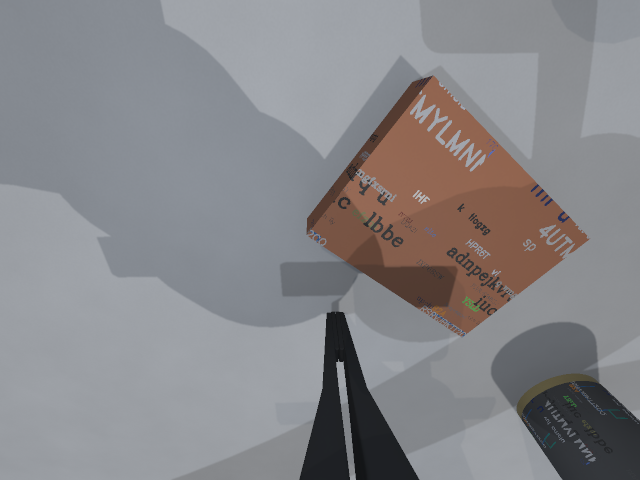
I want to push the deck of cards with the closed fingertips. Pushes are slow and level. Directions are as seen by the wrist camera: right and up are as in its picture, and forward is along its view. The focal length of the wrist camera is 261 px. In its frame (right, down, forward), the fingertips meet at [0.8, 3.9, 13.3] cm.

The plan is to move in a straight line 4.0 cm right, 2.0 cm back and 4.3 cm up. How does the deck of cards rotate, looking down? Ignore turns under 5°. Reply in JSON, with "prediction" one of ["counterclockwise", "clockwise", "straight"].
{"prediction": "straight"}
